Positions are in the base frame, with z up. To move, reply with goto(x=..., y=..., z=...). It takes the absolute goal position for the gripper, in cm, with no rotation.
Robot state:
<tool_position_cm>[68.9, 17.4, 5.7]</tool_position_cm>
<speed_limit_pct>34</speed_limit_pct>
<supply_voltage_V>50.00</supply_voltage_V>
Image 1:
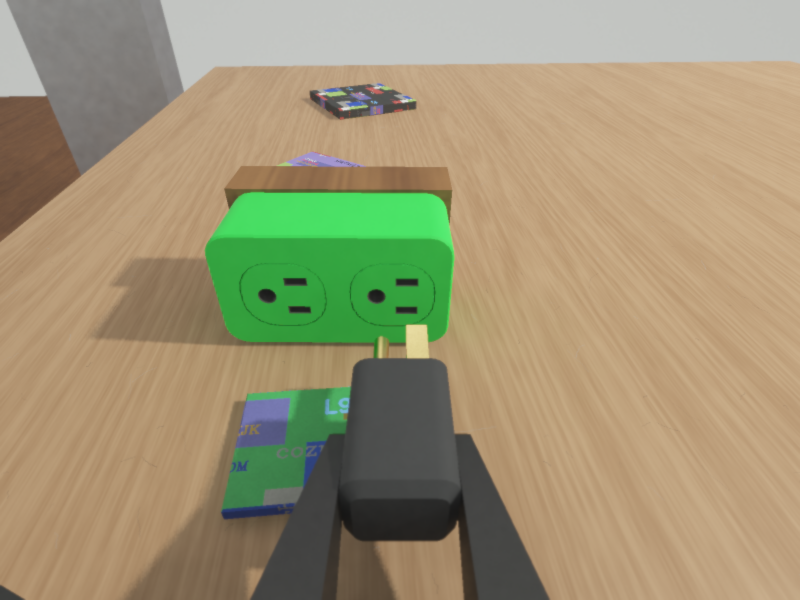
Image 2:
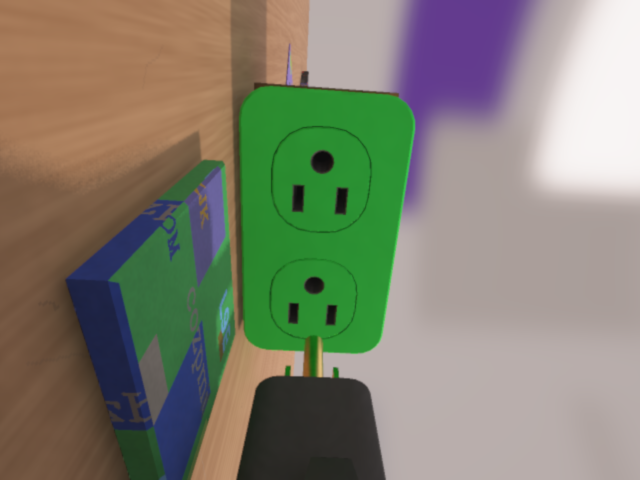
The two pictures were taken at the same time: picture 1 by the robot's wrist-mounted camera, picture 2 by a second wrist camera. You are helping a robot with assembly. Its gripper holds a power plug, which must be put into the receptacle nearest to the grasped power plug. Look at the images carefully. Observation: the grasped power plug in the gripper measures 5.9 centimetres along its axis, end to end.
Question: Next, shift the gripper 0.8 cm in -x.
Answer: goto(x=68.1, y=17.4, z=5.7)
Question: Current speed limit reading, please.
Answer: 34%
